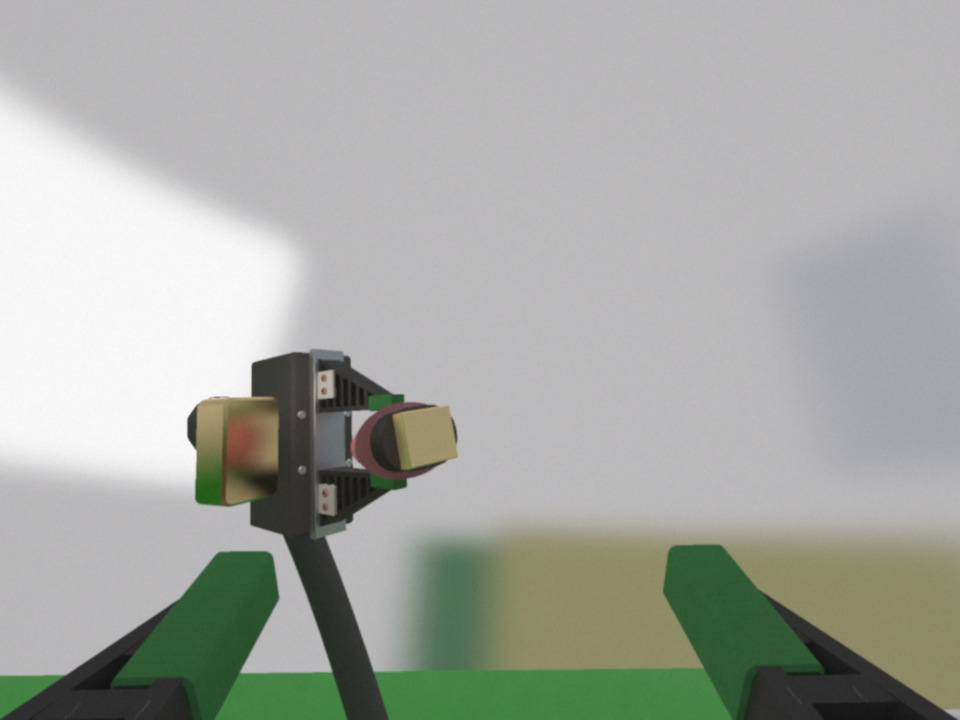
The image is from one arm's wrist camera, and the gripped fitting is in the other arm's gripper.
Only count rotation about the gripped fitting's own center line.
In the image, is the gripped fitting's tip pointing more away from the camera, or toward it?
toward
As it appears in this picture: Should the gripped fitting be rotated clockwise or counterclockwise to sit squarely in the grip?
clockwise
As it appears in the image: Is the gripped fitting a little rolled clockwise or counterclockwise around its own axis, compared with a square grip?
counterclockwise
